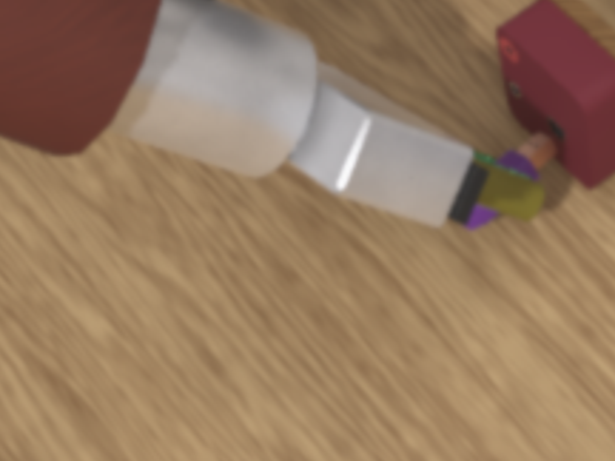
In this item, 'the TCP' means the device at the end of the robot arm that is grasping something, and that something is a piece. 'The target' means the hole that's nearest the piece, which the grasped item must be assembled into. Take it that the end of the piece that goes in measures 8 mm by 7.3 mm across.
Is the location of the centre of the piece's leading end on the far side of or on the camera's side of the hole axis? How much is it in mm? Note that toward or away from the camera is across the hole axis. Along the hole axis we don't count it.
Unclear from this view: probably between 1.0 mm to the far side and 15.0 mm to the far side. A closer look or another angle would help.

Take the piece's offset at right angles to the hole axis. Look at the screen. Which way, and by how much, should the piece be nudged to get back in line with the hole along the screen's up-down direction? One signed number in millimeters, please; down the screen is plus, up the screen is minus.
-2.3 mm

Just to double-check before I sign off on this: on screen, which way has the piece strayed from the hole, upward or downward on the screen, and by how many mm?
Downward, 2.3 mm

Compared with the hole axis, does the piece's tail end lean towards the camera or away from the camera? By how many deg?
Hard to tell from this view: probably between 19° towards and 13° away. A closer look or another angle would help.

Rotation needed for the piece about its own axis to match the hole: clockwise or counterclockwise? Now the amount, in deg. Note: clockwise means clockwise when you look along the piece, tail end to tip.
Unclear from this view: probably between 67° clockwise and 7° clockwise. A closer look or another angle would help.

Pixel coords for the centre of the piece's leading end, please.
(549, 142)

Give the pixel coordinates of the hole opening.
(556, 129)

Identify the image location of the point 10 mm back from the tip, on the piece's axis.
(529, 159)

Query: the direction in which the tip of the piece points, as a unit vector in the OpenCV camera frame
[0.70, -0.66, 0.29]

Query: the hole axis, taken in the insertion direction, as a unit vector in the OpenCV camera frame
[0.75, -0.59, 0.30]

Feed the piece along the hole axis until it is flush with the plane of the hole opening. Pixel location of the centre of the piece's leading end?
(555, 138)
